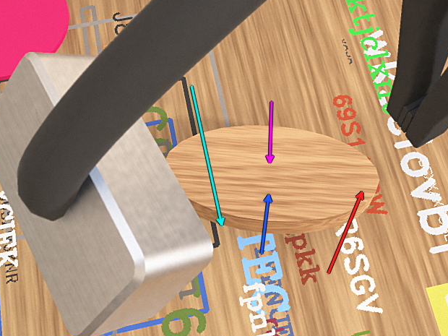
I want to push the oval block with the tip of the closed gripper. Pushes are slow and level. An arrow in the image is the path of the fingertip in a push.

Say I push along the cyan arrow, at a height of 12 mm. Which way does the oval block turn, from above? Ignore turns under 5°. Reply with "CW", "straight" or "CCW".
CCW

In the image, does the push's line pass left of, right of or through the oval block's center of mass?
Left of it

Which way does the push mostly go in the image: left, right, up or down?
down
